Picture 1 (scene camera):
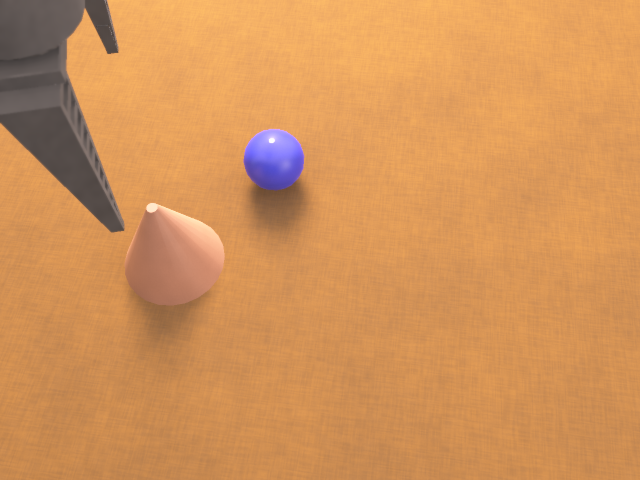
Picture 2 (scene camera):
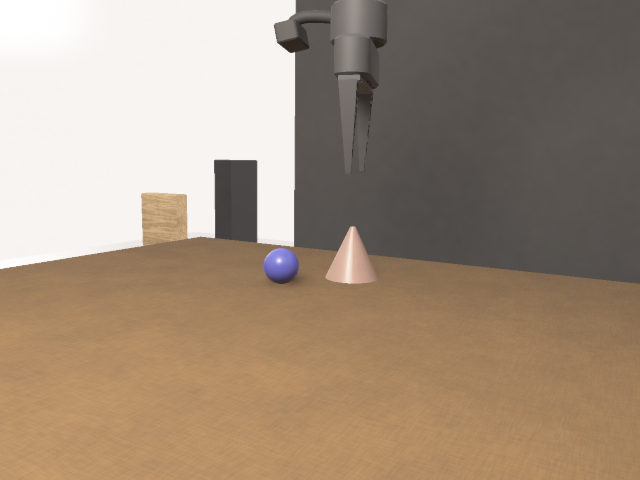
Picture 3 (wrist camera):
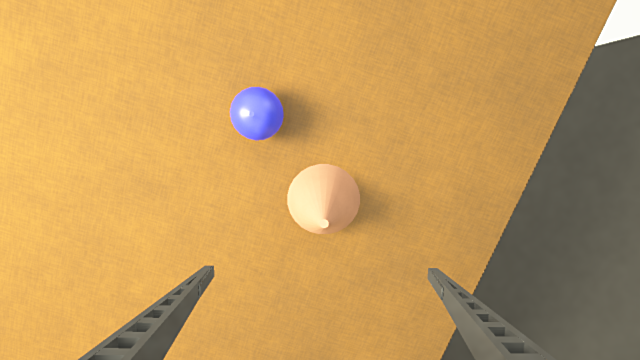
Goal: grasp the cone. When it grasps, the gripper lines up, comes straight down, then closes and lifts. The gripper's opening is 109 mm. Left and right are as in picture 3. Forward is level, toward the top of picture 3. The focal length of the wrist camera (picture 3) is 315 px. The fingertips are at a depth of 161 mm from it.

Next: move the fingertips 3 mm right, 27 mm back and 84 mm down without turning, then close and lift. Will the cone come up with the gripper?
No.

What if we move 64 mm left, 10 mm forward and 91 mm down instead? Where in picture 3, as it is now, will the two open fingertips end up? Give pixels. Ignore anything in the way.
(171, 203) and (308, 204)

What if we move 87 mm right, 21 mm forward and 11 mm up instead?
(391, 240) and (628, 242)

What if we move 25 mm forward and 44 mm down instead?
(235, 201) and (407, 202)

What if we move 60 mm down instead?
(243, 229) and (399, 230)

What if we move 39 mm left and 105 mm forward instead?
(112, 54) and (356, 56)

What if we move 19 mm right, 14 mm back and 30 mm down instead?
(263, 268) and (441, 270)
